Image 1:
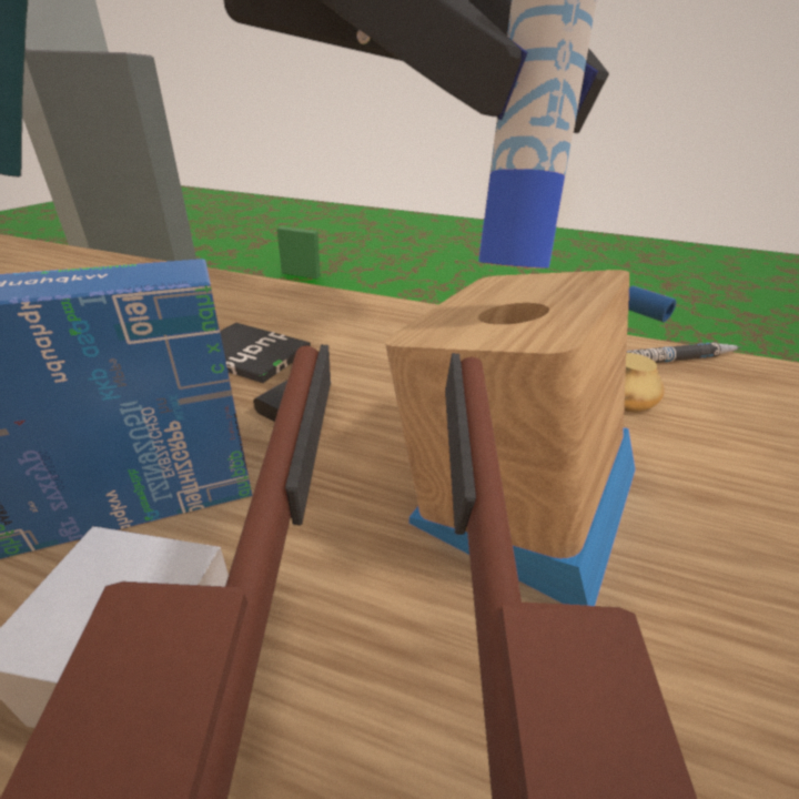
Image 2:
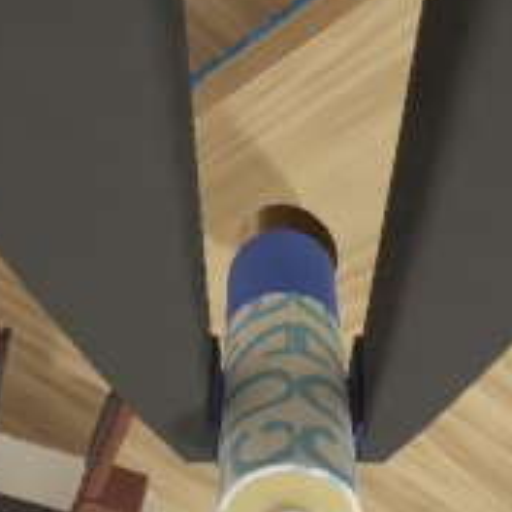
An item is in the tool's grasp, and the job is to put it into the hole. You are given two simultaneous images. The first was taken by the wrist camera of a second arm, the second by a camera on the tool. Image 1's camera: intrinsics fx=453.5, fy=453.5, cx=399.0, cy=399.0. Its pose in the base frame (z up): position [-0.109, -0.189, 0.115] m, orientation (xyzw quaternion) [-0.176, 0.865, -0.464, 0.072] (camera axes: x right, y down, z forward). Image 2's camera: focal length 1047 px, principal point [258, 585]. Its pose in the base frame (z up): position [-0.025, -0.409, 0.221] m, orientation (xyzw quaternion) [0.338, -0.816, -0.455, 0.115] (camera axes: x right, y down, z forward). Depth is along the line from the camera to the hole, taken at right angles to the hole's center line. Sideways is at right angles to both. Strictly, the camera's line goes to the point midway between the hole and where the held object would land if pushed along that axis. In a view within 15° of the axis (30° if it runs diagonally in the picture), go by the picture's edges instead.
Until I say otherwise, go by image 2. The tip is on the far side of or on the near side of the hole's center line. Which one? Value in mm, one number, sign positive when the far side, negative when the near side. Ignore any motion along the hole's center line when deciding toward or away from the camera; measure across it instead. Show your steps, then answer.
Image 2: tip at [281, 279], hole at [286, 255]
Image 1: tip at [513, 265], hole at [512, 313]
Let g be the gap along the axis, d the offset away from image 2's camera, and s the offset to the right in image 2
s ≈ 1.2 mm
In image 2 it looks 3.9 mm out along the axis: 0.49 g + 0.87 d - 0.01 s = 3.9
In image 1 it looks 12.3 mm out along the axis: 0.96 g - 0.29 d + 0.03 s = 12.3
Solving: g = 12.1 mm, d = -2.3 mm
Answer: -2.3

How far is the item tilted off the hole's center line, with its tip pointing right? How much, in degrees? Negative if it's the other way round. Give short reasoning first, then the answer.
Tip at [281, 279]
50 mm back along its center line: [286, 453]
If it were straight, that would be at [187, 448]
The difference has a component of 88.2 px right
At about 7.34 px/mm, that's 88.2 / 7.34 = 12.0 mm
Its back end leans asin(12.0 / 50) = 14° that way, so its tip points left
Answer: -14

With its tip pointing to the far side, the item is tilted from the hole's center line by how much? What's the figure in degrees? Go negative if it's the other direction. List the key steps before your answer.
Tip at [281, 279]
50 mm back along its center line: [286, 453]
If it were straight, that would be at [187, 448]
The difference has a component of 36.5 px to the near side
At about 5.68 px/mm, that's 36.5 / 5.68 = 6.4 mm
Its back end leans asin(6.4 / 50) = 7° that way, so its tip points to the far side
Answer: 7

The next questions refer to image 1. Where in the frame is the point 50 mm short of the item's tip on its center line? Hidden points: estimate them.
[547, 37]

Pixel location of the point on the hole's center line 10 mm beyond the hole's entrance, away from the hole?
[510, 276]

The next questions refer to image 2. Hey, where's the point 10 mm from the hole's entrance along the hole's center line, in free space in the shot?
[272, 281]

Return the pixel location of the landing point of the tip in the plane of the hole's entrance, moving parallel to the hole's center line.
[298, 248]

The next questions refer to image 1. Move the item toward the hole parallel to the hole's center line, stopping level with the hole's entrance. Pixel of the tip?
[516, 310]

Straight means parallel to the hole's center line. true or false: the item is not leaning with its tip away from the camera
true
